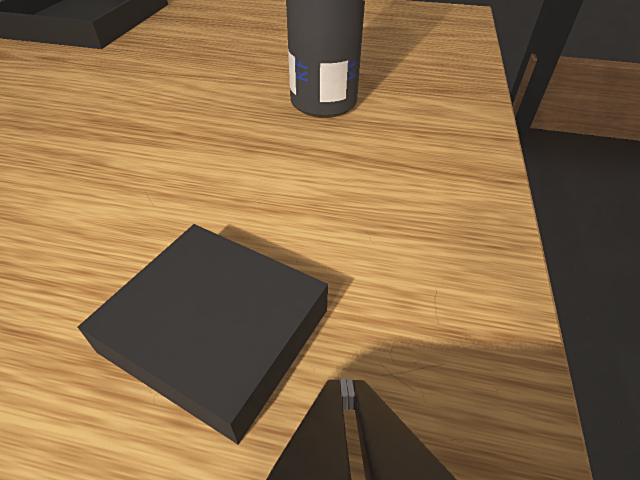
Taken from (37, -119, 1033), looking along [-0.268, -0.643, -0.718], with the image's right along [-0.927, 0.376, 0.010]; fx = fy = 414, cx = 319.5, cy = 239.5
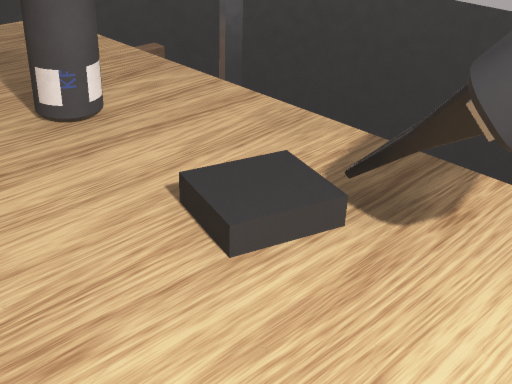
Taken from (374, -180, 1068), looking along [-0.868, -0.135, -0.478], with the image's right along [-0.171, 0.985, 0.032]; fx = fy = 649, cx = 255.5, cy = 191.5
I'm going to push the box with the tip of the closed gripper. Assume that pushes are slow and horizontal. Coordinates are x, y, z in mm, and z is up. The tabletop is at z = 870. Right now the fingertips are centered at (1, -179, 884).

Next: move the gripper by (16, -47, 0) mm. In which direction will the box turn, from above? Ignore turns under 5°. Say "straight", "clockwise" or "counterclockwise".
counterclockwise
